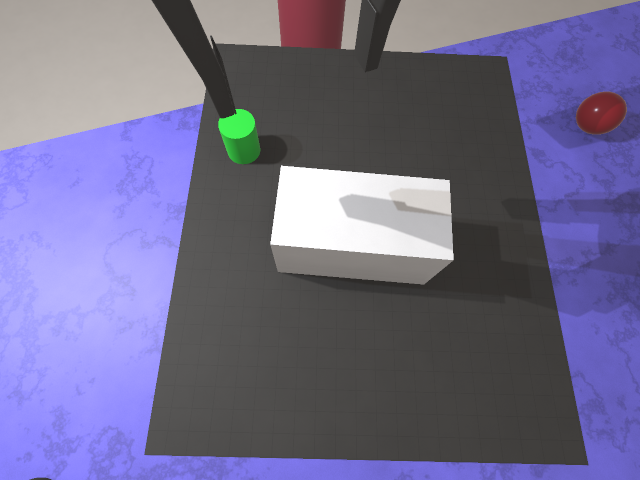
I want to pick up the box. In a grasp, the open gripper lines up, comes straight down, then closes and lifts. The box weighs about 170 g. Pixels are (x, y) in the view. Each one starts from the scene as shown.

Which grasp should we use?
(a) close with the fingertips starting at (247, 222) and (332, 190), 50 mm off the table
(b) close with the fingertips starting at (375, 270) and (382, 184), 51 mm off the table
(b)
